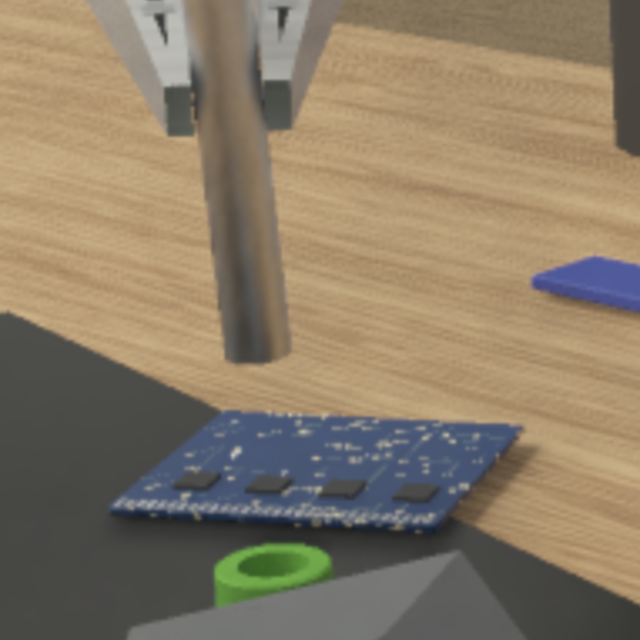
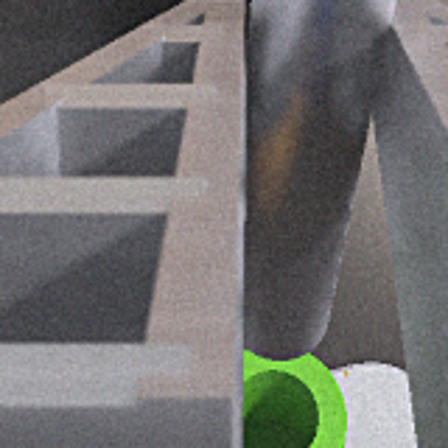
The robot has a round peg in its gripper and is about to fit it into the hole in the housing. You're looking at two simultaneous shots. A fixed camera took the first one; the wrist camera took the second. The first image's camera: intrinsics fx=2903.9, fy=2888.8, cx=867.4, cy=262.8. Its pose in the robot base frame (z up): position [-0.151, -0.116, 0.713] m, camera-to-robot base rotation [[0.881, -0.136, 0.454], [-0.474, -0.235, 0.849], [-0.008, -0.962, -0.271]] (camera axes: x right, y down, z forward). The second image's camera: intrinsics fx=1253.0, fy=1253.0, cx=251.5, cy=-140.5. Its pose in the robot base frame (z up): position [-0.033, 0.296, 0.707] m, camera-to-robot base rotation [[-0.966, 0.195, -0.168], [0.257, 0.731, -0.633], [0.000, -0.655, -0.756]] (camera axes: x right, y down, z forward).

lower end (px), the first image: (258, 353)
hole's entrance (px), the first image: (273, 564)
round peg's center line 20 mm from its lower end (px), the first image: (242, 214)
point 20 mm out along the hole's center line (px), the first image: (263, 428)
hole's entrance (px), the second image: (273, 416)
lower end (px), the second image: (278, 311)
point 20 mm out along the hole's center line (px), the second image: (276, 350)
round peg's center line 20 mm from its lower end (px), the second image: (294, 201)
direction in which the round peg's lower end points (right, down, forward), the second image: [-0.05, 0.69, 0.72]
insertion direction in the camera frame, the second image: [0.00, 0.65, 0.76]
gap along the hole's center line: 30.7 mm
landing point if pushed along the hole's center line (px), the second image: (273, 418)
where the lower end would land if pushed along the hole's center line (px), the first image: (273, 563)
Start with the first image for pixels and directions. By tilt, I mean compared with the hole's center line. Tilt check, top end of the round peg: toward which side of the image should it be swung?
Right
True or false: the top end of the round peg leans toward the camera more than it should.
True
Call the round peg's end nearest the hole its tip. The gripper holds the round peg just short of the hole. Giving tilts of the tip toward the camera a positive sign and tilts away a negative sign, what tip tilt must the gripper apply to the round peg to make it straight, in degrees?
+3.1°
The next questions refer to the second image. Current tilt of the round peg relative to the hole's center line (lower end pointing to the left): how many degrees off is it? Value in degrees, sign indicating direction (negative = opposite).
2.5
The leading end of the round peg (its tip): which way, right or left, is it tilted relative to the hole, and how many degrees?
Left, 2.5°
